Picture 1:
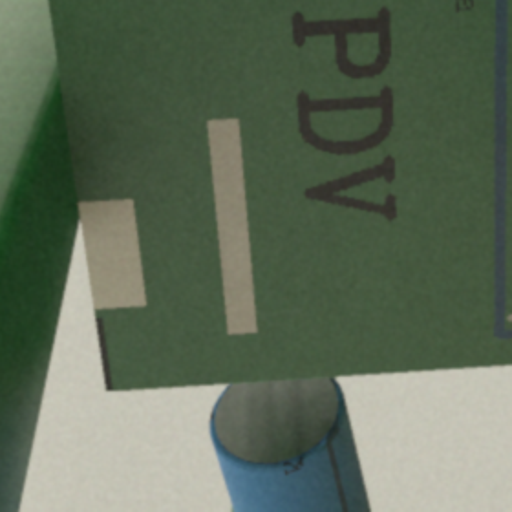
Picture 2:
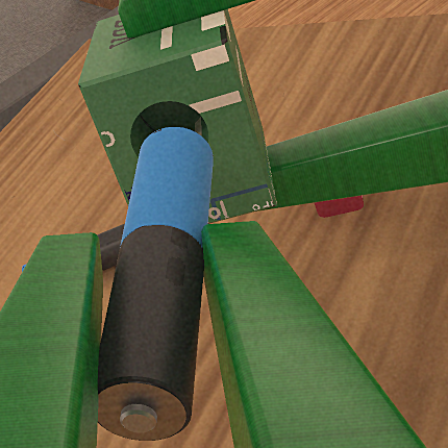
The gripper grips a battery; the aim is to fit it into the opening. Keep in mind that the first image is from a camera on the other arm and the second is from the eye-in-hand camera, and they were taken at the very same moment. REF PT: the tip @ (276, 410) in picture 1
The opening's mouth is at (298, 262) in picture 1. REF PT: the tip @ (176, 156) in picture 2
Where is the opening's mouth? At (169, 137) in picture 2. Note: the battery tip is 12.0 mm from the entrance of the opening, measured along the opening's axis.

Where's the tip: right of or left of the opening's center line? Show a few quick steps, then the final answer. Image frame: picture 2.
Tip at (176, 156), opening at (169, 137)
Gap along the axis ≈ 12.0 mm
Pushed straight in, it lands at (177, 120)
Its miss has a component of 7.3 px right
Scale that way ≈ 6.41 px/mm
Offset = 7.3 / 6.41 = 1.1 mm
So: Right

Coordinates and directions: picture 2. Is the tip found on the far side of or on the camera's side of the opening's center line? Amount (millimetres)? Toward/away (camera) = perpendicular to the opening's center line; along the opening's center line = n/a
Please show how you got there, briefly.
Picture 2: tip at (176, 156), opening at (169, 137)
Picture 1: tip at (276, 410), opening at (298, 262)
Let g be the gap along the axis, d the offset away from picture 2's camera, and s the offset to the right in picture 2
s ≈ 1.1 mm
In picture 2 it looks 2.6 mm out along the axis: 0.44 g + 0.9 d - 0.01 s = 2.6
In picture 1 it looks 10.8 mm out along the axis: 0.8 g - 0.19 d + 0.57 s = 10.8
Solving: g = 12.0 mm, d = -3.0 mm
So: Camera's side, 3.0 mm

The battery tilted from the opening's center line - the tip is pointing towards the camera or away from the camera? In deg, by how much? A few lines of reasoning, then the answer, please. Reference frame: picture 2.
If it were straight, the battery would be seen about 27° from end-on
It's seen about 36° from end-on
Its tail end leans 36 - 27 = 9° away from the camera, so its tip points towards the camera
So: Towards, 9°

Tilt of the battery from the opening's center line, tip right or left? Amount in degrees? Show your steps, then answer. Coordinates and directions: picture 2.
Tip at (176, 156)
30 mm back along its center line: (154, 310)
If it were straight, that would be at (173, 280)
The difference has a component of 18.6 px left
At about 8.93 px/mm, that's 18.6 / 8.93 = 2.1 mm
Its tail end leans asin(2.1 / 30) = 4° that way, so its tip points right
So: Right, 4°

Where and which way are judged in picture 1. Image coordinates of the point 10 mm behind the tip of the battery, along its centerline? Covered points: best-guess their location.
(299, 494)

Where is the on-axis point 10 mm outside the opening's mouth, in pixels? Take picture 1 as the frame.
(305, 369)

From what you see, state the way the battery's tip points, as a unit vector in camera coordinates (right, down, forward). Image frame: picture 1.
[-0.15, -0.84, -0.53]

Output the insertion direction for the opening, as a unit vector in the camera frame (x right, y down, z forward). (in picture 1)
[-0.04, -0.90, -0.43]

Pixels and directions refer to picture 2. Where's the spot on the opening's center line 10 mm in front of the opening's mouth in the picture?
(168, 167)

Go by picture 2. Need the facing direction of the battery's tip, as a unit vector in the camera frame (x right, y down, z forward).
[0.09, -0.63, 0.77]

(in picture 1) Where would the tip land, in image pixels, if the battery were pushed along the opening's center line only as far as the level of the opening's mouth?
(265, 282)

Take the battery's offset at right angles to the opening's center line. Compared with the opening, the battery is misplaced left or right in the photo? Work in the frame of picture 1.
Left

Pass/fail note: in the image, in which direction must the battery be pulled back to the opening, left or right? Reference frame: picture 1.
Right

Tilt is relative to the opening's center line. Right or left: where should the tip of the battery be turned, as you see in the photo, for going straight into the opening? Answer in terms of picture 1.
right

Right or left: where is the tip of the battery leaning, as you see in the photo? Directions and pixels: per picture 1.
left

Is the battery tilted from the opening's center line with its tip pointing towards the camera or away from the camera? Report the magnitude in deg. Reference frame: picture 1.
Towards, 6°

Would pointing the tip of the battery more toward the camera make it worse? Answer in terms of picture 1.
Yes
